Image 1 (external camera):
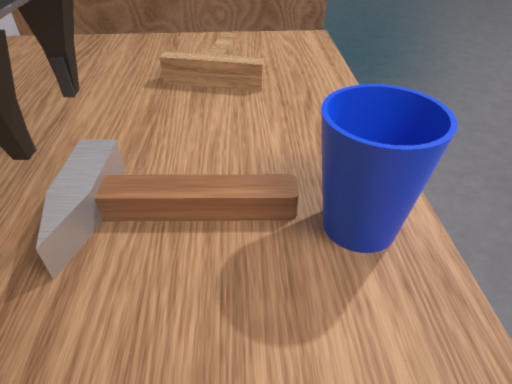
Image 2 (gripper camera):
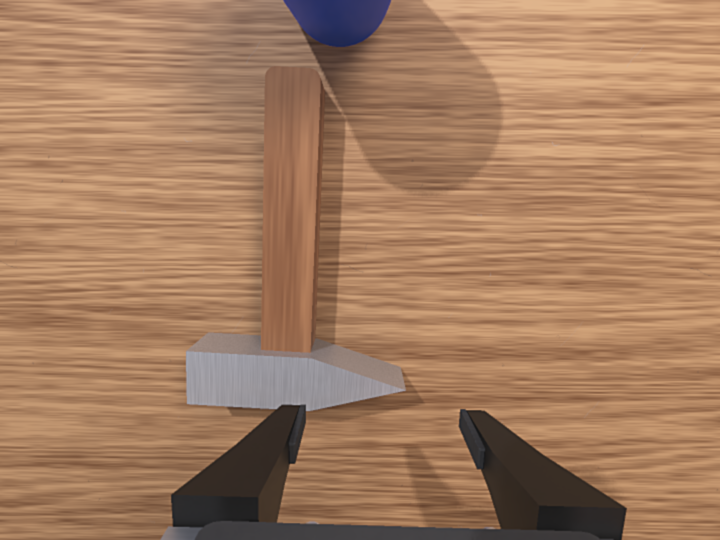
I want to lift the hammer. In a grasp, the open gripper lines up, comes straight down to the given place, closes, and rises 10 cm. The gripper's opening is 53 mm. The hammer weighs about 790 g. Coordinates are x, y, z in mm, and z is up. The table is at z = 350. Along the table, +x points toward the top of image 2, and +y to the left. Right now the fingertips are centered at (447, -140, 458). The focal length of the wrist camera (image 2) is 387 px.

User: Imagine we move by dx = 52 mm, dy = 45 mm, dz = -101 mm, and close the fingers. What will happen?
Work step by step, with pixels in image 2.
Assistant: Open fingertips: (250, 237) and (342, 240)
Their height above the table: 7 mm
Way in: clear.
The fingers overlap it by 16 mm from their tips.
Width at the pads: 27 mm
Once gripped, the pads press on it head-on.
Weight: about 790 g
Center of mass: (281, 359), 71 mm horizontally from the middle of where it's gripped
That's more twist than the pads can resist.
Answer: It swings in the fingers, since they grip too far from its center of mass.

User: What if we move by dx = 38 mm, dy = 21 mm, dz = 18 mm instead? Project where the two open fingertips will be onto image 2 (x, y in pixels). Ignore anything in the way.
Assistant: (221, 322) and (406, 328)

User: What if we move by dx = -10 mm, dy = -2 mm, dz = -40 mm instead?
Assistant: (324, 385) and (441, 389)

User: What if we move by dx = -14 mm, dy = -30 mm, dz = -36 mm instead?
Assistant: (385, 399) and (504, 403)

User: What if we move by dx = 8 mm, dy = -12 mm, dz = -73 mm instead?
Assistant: (349, 324) and (449, 327)
